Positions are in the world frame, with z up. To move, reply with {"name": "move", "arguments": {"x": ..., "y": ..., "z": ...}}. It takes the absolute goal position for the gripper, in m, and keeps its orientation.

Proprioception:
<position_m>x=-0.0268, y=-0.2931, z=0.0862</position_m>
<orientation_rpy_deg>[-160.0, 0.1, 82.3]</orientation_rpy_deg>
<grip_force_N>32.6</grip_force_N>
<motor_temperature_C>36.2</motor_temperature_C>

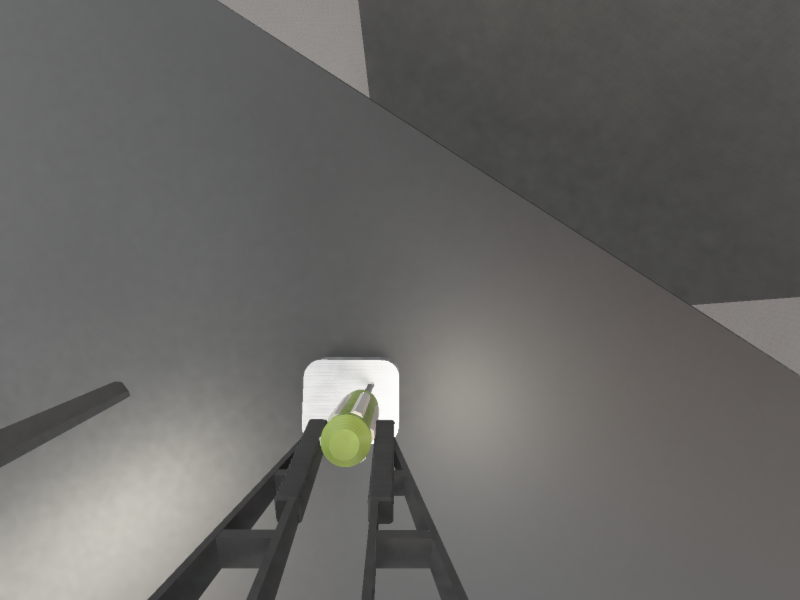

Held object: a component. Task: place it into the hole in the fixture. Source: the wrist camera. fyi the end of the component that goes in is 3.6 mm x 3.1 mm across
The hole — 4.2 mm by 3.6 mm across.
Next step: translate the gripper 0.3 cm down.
{"name": "move", "arguments": {"x": -0.0268, "y": -0.2931, "z": 0.0832}}
